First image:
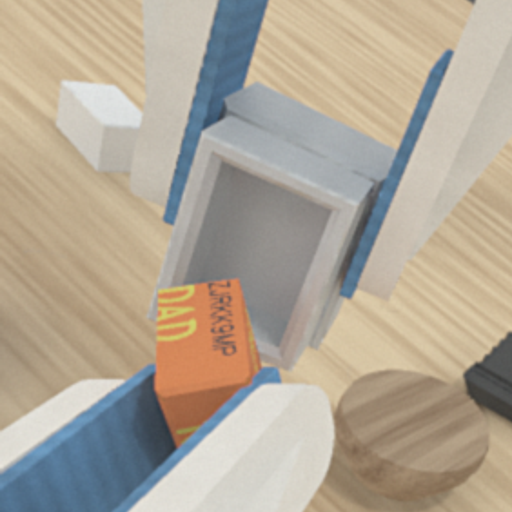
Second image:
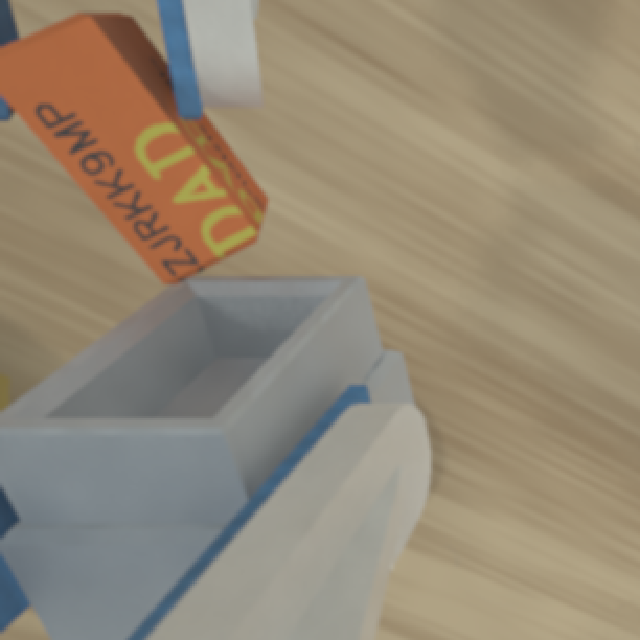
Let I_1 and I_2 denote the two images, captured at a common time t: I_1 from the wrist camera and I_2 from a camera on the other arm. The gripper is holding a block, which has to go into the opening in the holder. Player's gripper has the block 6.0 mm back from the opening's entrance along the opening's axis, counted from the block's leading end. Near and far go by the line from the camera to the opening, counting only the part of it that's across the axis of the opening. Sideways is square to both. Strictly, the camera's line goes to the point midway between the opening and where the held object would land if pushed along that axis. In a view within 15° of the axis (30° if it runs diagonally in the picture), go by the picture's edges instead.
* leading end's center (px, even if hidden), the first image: (216, 339)
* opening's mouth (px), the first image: (249, 263)
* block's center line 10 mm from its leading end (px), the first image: (219, 384)
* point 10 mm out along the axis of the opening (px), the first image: (220, 294)
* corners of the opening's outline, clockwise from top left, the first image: (218, 162), (330, 213), (276, 351), (171, 311)
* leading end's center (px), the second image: (225, 242)
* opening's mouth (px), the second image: (198, 340)
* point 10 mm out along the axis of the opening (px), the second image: (162, 241)
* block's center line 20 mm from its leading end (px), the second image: (72, 50)
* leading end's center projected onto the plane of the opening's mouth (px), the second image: (243, 296)
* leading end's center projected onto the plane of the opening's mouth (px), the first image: (233, 319)

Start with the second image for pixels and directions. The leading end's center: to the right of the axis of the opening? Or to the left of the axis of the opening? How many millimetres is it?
right, 5 mm

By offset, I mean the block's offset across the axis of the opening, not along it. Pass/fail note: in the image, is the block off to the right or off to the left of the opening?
Off to the right

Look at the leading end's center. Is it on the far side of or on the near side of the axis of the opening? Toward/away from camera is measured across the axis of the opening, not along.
far side

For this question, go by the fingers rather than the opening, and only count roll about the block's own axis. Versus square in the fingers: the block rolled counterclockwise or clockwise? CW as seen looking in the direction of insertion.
clockwise

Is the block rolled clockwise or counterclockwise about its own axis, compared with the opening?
counterclockwise

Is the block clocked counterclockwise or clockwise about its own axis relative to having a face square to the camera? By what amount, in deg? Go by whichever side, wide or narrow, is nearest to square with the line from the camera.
clockwise, 11 degrees
